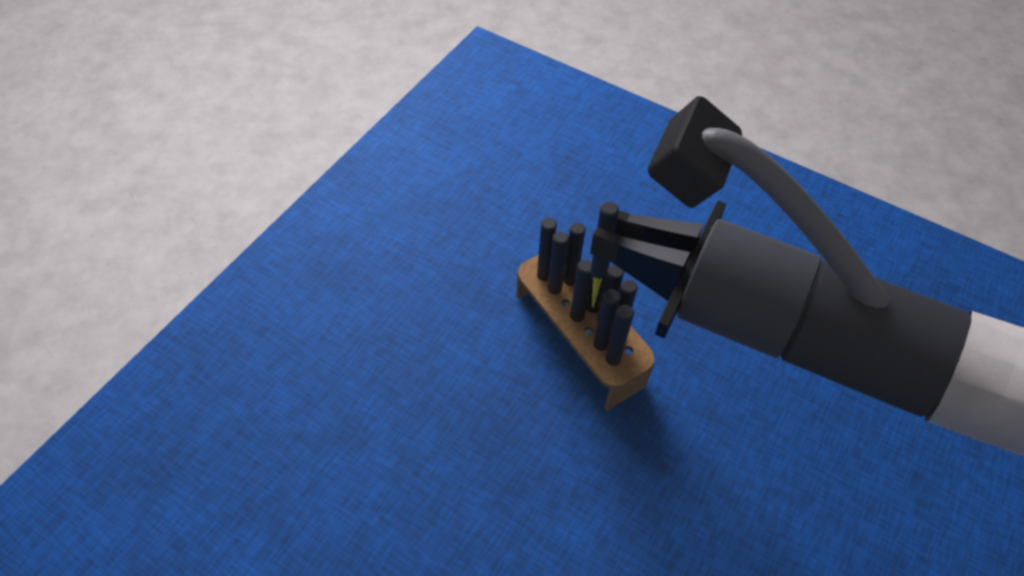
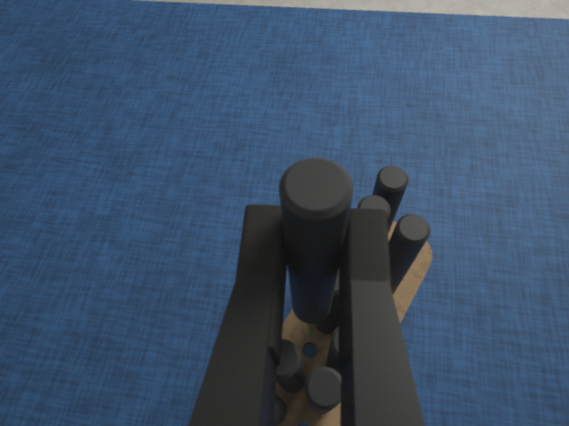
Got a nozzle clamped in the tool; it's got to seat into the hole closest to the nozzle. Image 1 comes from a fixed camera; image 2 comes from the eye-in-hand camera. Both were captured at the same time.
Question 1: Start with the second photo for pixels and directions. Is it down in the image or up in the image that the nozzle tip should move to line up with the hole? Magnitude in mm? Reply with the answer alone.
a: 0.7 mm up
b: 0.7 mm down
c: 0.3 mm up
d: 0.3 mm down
b
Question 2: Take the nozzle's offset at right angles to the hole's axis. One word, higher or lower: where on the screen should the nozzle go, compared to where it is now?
lower
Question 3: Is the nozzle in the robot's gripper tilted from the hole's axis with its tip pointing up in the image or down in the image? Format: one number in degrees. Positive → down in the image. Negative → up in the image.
1
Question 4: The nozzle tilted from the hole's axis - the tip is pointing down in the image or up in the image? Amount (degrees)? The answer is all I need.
1° down
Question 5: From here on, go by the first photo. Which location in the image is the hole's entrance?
x=588, y=330
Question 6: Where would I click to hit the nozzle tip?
x=592, y=306
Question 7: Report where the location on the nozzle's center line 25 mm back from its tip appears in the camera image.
x=596, y=284
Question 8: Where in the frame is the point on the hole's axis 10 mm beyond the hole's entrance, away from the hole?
x=590, y=323
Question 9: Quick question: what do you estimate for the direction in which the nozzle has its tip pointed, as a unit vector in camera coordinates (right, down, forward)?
[-0.01, 0.58, 0.82]
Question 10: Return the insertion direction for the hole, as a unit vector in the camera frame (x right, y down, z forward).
[-0.02, 0.56, 0.83]
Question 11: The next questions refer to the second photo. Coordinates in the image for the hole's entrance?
x=309, y=349
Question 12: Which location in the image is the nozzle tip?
x=310, y=334
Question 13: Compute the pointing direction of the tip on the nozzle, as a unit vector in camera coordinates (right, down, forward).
[0.04, 0.49, 0.87]
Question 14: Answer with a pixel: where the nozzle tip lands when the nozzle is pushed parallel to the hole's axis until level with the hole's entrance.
x=310, y=348
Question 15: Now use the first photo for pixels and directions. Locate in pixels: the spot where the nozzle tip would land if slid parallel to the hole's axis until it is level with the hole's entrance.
x=588, y=329
